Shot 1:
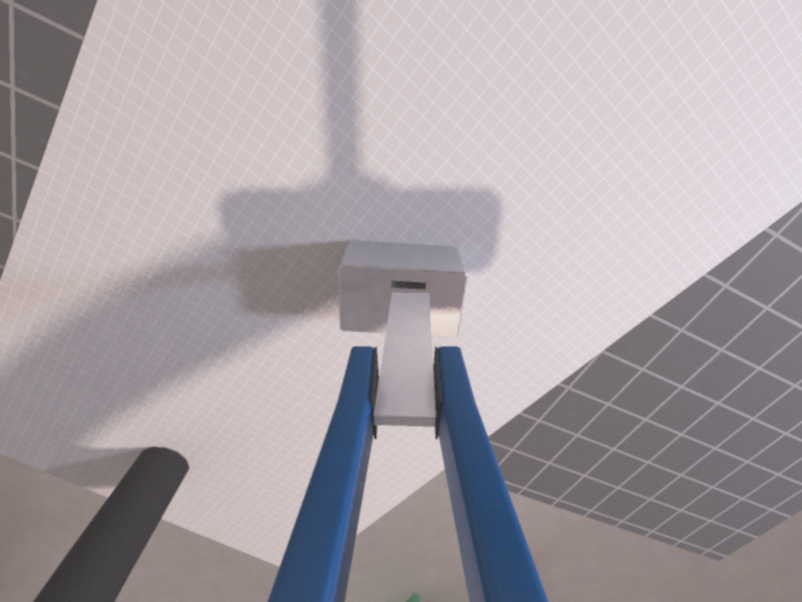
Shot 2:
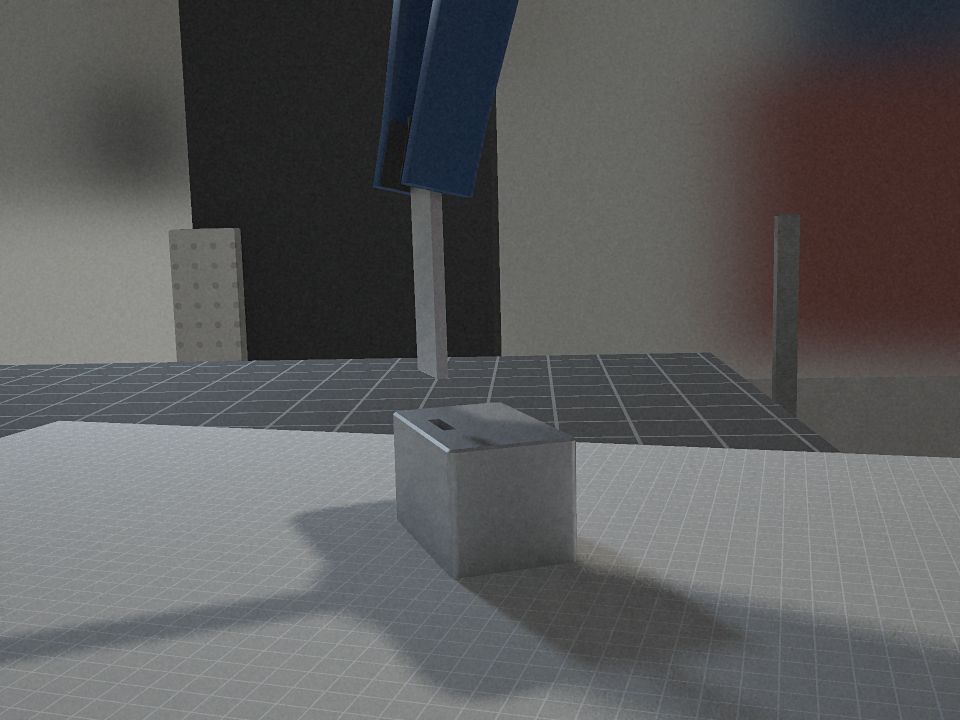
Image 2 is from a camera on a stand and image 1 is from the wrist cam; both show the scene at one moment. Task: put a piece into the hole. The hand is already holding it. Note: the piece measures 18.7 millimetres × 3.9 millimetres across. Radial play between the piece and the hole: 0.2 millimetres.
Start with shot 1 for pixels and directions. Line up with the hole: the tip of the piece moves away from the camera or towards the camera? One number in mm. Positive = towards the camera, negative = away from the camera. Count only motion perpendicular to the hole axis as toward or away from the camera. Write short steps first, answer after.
Shot 1: tip at (410, 296), hole at (408, 285)
Shot 2: tip at (432, 373), hole at (441, 424)
Let g be the gap along the axis, d the offset away from shot 1's camera, and s the offset to the right in shot 1
s ≈ 0.8 mm
In shot 1 it looks 5.6 mm out along the axis: 0.44 g + 0.9 d = 5.6
In shot 2 it looks 17.1 mm out along the axis: 0.98 g + 0.08 d + 0.19 s = 17.1
Solving: g = 17.5 mm, d = -2.3 mm
Answer: -2.3
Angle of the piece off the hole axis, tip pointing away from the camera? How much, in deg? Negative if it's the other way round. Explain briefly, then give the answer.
If it were straight, the piece would be seen about 28° from end-on
It's seen about 27° from end-on
Its tail end leans 28 - 27 = 1° towards the camera, so its tip points away from the camera
Answer: 1
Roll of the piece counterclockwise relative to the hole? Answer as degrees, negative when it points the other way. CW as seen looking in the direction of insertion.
4
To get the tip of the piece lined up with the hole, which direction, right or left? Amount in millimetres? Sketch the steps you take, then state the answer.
Tip at (410, 296), hole at (408, 285)
Gap along the axis ≈ 17.5 mm
Pushed straight in, it lands at (410, 281)
Its miss has a component of 1.5 px right
Scale that way ≈ 1.82 px/mm
Offset = 1.5 / 1.82 = 0.8 mm
Answer: 0.8 mm left
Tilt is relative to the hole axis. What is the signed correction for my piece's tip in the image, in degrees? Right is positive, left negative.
-2°
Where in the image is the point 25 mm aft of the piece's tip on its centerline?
(409, 321)
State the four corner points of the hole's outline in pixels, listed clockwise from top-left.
(391, 280), (426, 282), (425, 289), (391, 287)
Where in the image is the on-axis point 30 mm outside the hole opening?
(409, 312)
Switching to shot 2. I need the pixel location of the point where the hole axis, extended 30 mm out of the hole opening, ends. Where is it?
(438, 337)
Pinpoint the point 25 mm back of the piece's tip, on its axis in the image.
(429, 300)
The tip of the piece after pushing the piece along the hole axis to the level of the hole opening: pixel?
(434, 424)
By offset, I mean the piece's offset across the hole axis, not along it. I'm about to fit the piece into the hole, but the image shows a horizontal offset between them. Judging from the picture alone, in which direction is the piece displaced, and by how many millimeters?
Left, 2.5 mm.
